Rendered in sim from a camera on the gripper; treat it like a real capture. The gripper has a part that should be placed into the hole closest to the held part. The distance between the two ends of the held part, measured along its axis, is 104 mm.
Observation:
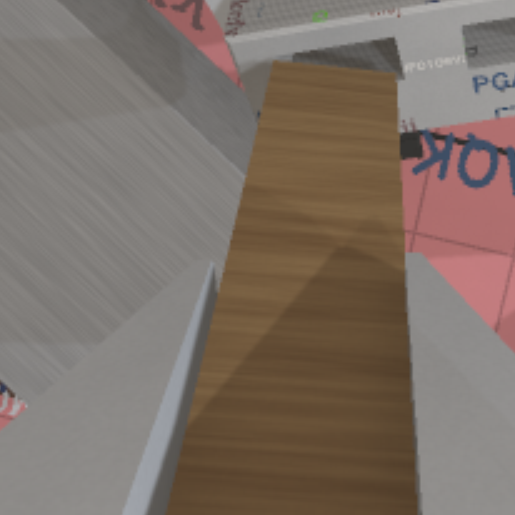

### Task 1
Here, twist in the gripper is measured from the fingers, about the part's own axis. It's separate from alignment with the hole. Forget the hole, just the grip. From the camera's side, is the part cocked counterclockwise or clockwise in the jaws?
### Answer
clockwise
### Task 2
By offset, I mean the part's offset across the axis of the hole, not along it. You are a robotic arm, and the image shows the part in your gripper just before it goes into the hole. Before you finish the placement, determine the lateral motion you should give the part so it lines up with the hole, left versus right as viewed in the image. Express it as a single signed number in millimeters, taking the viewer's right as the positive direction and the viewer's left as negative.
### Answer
+1.5 mm
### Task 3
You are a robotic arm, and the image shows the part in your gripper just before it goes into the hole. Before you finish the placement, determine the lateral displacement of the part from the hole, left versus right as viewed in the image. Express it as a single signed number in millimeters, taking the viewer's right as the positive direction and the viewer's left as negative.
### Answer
-1.5 mm
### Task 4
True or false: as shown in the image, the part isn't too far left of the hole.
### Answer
False
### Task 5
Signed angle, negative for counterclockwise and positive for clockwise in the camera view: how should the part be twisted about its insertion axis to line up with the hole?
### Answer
-18°
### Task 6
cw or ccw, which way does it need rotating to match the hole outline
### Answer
ccw
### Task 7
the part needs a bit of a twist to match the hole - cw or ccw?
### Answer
ccw
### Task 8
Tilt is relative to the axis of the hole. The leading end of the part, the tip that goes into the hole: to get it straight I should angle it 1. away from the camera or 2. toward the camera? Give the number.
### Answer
2
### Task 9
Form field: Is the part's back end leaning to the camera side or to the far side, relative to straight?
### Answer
The back end leans 13° to the camera side.
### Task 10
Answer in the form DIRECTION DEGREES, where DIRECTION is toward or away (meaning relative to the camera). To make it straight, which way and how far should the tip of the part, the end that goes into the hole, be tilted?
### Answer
toward 13
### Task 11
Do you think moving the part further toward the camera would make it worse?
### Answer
No
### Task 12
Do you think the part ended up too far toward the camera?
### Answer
No
